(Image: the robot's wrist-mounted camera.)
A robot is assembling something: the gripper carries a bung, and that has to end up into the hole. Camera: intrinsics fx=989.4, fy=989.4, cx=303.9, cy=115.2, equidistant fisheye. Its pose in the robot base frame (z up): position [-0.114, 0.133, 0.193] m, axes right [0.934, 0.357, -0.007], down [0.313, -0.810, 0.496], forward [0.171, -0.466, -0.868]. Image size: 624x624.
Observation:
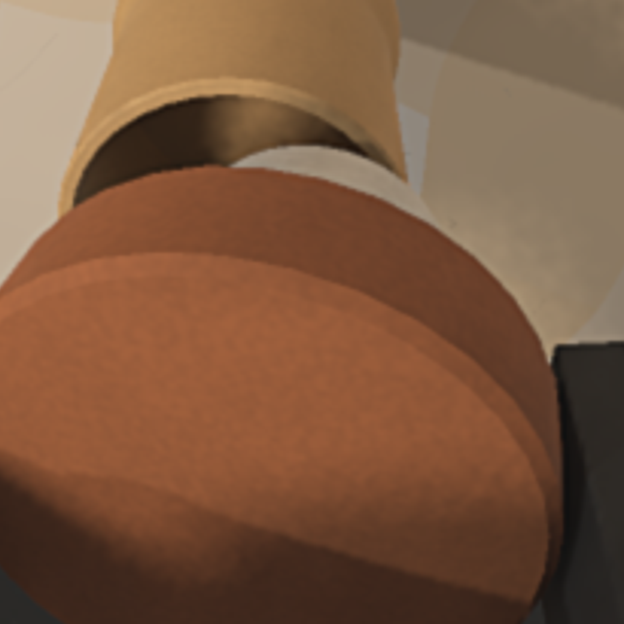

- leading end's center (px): (314, 266)
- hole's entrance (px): (233, 239)
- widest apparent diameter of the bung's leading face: 266 px
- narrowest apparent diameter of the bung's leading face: 219 px
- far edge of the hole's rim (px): (231, 358)
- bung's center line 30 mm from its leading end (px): (246, 480)
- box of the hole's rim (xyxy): [71, 94, 398, 358]
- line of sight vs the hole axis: 37°
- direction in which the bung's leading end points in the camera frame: [0.18, -0.41, 0.90]
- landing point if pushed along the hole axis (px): (314, 242)
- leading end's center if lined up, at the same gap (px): (231, 263)
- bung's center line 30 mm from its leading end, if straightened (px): (315, 509)

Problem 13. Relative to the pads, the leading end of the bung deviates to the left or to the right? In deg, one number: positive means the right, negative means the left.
10

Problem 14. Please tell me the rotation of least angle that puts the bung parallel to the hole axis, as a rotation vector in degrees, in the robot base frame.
[1, 11, 0]

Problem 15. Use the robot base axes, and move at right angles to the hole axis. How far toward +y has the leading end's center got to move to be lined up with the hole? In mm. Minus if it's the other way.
-3

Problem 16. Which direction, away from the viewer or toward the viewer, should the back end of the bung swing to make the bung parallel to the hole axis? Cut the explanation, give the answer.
away

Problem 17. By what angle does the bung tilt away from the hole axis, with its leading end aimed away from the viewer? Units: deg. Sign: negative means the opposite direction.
5

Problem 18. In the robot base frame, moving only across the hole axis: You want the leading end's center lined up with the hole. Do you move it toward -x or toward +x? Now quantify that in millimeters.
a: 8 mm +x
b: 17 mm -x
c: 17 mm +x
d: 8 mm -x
d

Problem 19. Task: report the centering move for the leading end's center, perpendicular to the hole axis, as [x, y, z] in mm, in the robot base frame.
[-7.8, -2.7, 0.0]

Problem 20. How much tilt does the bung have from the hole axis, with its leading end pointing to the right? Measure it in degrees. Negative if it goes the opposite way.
10
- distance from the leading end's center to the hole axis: 8 mm
